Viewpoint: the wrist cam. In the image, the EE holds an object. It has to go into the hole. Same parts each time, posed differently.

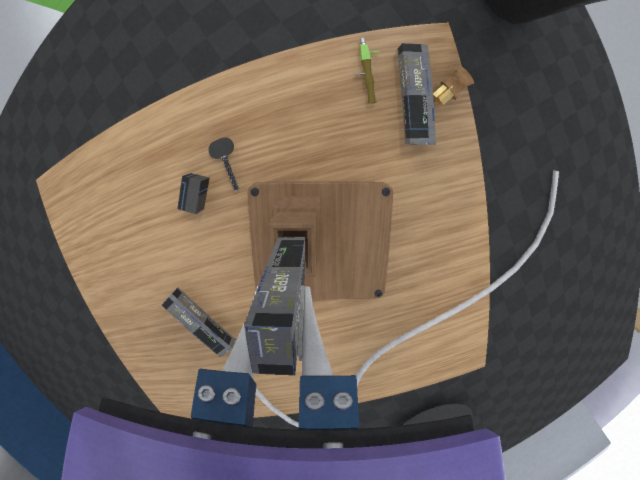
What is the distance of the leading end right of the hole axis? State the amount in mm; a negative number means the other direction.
0
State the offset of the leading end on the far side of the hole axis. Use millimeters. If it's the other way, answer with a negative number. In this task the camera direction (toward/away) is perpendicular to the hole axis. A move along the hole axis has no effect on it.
0
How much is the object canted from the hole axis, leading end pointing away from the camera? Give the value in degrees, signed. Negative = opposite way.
0.0
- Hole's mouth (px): (292, 251)
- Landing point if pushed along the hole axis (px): (292, 251)
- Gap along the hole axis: 5 mm

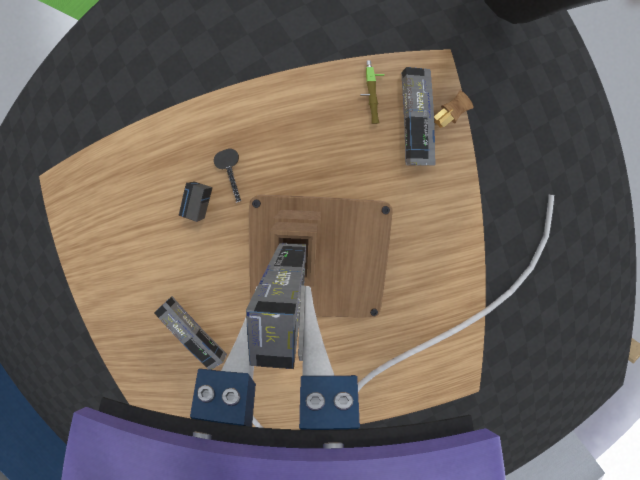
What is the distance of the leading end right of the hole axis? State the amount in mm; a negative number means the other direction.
0
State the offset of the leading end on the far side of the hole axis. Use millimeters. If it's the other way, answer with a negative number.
0
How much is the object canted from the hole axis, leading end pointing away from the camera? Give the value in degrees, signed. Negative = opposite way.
0.1
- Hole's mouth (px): (292, 259)
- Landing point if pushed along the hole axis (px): (292, 259)
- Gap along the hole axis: 4 mm

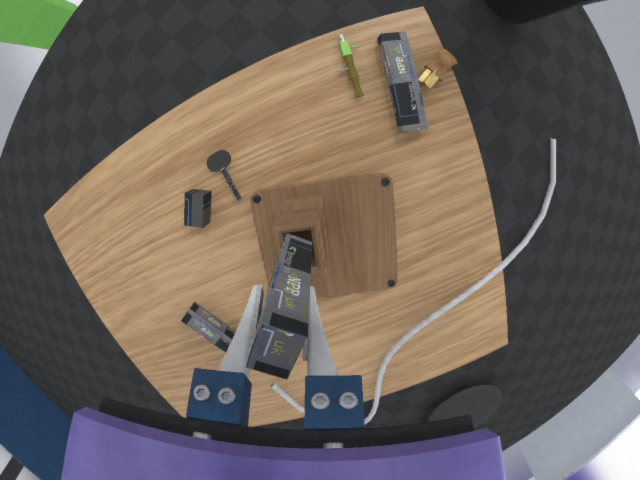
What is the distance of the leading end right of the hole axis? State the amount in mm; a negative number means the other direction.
-3
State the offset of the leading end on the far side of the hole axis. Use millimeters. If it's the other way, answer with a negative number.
-1
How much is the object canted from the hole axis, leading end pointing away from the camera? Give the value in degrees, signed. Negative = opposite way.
-0.6
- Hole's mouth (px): (299, 251)
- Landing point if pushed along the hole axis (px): (294, 248)
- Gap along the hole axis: 8 mm

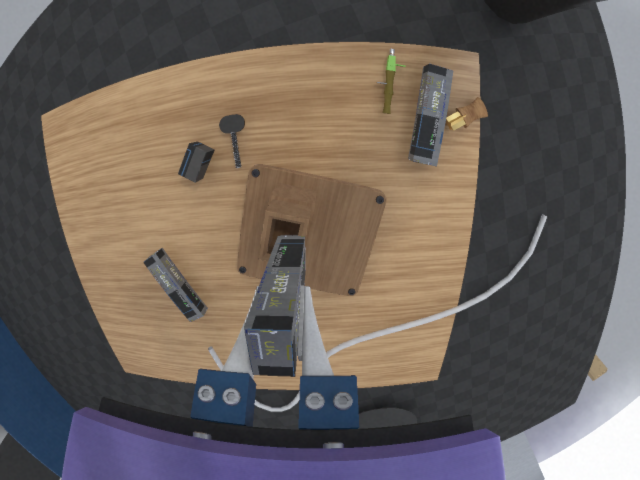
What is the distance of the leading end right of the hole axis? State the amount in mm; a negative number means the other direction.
7
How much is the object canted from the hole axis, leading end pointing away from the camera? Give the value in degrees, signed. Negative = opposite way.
2.0
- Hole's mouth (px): (282, 240)
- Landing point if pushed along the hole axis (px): (294, 242)
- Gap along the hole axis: 14 mm

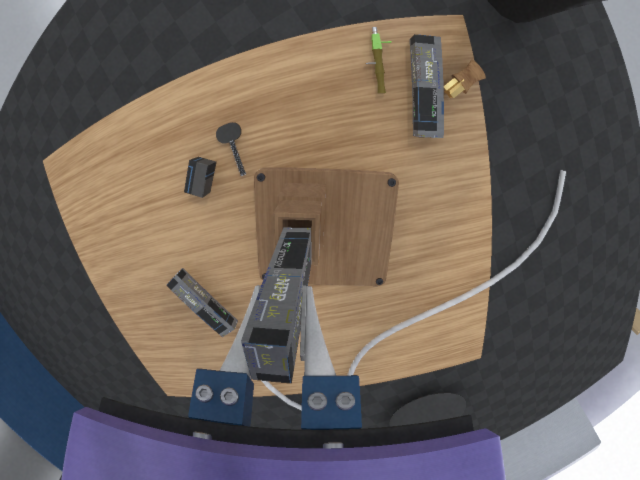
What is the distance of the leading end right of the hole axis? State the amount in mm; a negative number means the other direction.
1
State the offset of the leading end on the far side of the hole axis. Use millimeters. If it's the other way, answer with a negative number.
-2
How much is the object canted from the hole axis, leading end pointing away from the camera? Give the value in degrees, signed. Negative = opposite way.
-5.1
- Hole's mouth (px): (296, 240)
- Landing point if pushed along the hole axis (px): (299, 236)
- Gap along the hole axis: 10 mm

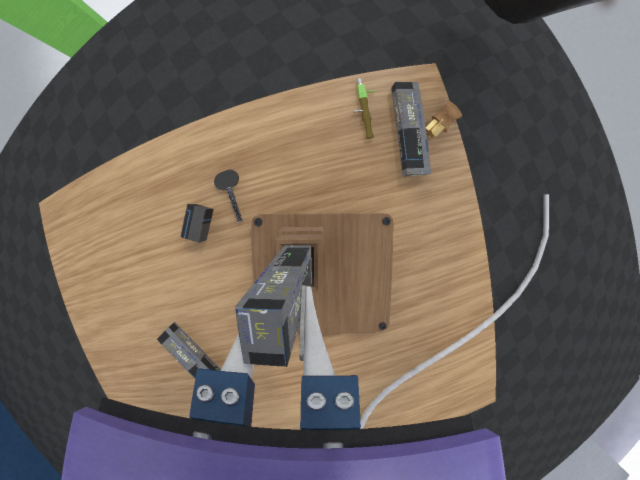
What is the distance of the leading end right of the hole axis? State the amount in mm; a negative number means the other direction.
0
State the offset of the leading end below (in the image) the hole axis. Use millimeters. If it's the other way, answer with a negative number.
-3
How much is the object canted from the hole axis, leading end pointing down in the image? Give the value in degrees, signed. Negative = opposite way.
-5.7
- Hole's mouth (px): (298, 268)
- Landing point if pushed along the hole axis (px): (298, 262)
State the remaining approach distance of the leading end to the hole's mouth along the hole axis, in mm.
Hard to tell when looking along the axis: probably 0 to 8 mm. A side view would help.

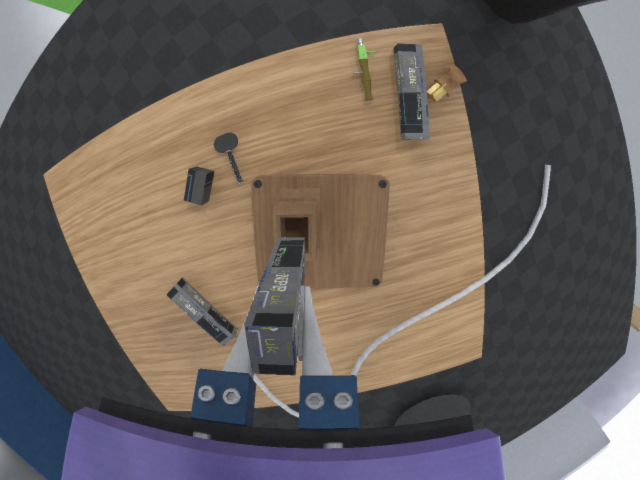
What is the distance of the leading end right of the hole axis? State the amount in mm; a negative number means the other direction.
1
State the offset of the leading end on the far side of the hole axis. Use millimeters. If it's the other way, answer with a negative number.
4
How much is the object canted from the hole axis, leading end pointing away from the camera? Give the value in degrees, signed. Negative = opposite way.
0.1
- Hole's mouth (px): (294, 236)
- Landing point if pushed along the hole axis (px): (294, 243)
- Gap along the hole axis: 17 mm
